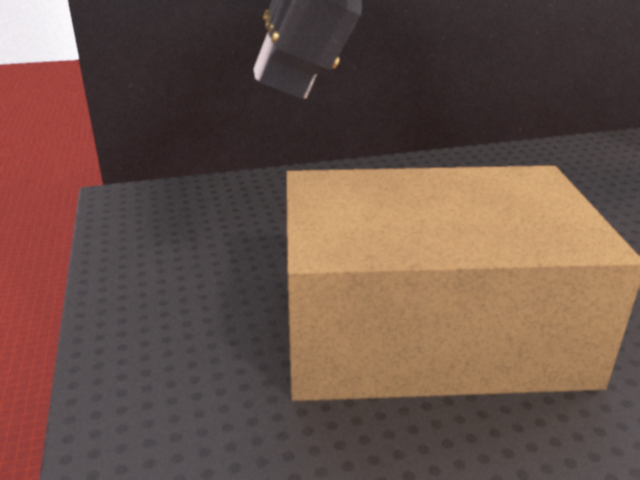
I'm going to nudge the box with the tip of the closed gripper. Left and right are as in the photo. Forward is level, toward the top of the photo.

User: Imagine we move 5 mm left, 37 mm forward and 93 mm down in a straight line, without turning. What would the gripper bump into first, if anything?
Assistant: The box
